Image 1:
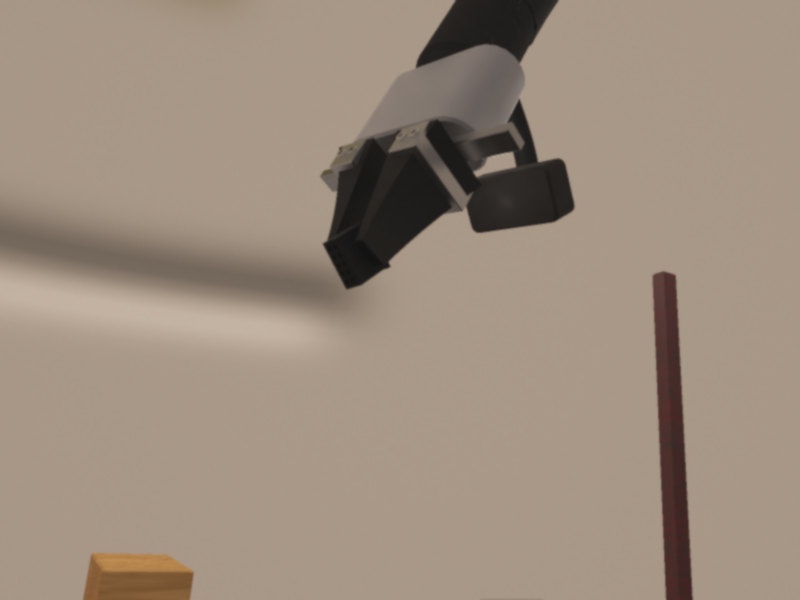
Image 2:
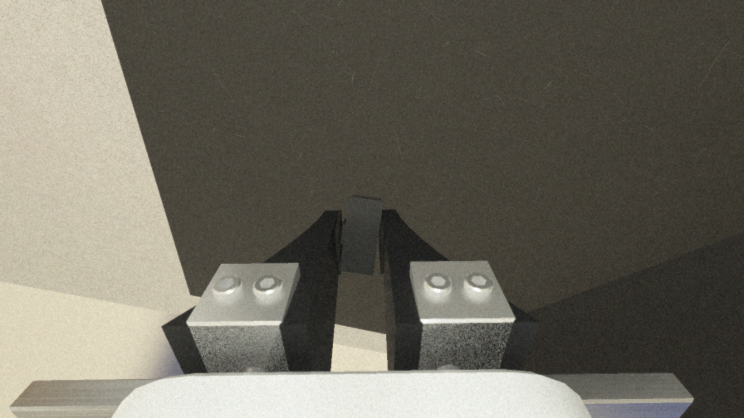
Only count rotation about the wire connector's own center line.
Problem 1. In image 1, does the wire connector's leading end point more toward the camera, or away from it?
Toward
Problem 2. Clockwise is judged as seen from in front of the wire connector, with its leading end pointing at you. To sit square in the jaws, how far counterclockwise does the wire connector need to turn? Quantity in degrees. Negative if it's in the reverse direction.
-8
